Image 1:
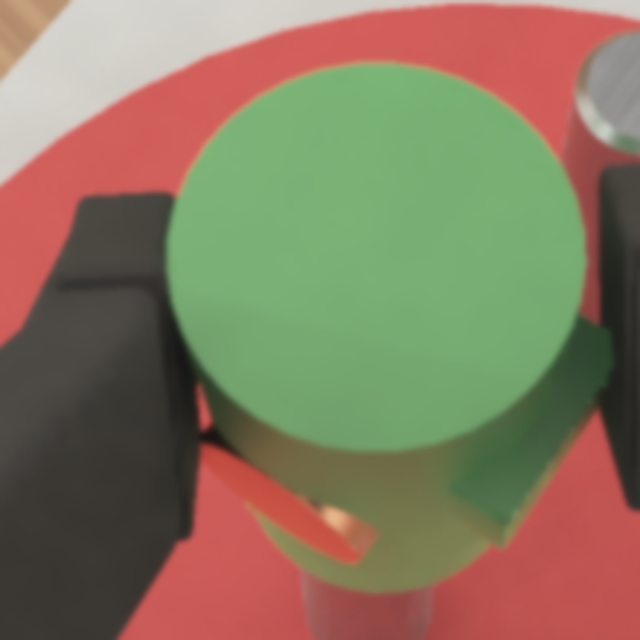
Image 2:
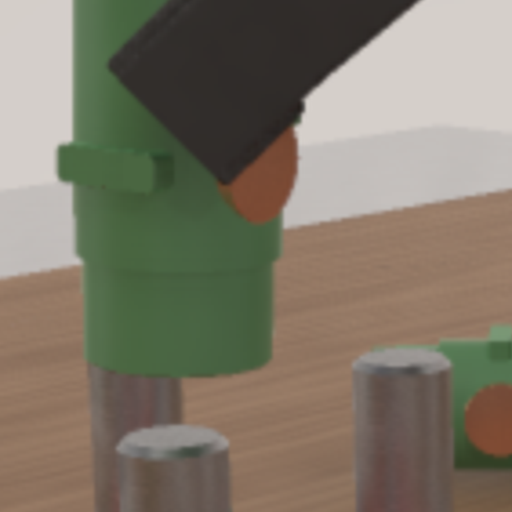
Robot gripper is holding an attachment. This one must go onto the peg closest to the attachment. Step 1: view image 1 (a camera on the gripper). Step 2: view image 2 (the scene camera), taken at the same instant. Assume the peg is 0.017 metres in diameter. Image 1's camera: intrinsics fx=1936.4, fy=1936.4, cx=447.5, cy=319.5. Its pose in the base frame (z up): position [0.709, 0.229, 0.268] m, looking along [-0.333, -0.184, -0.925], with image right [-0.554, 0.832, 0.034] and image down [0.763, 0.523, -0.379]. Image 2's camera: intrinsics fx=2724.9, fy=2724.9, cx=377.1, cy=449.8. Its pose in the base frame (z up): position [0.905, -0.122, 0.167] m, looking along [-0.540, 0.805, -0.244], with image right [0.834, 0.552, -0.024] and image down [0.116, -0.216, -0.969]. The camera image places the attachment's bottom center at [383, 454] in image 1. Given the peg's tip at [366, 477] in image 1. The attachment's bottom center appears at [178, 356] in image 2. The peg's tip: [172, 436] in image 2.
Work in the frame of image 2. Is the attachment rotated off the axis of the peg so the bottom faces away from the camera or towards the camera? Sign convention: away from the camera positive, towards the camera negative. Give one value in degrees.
1

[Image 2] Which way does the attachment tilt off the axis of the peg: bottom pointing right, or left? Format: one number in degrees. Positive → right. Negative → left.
-3

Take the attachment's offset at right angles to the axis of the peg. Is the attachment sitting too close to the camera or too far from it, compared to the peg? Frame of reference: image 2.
Too far
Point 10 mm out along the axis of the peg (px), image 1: [366, 448]
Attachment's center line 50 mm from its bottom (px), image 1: [377, 278]
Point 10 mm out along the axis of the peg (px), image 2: [169, 371]
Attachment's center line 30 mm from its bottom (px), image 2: [178, 158]
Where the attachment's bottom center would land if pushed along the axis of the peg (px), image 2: [181, 433]
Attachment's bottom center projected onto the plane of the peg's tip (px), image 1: [383, 489]

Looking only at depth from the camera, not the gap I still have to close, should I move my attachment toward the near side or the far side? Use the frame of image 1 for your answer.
Toward the far side.

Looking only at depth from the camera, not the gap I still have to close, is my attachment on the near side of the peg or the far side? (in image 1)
It's on the near side.
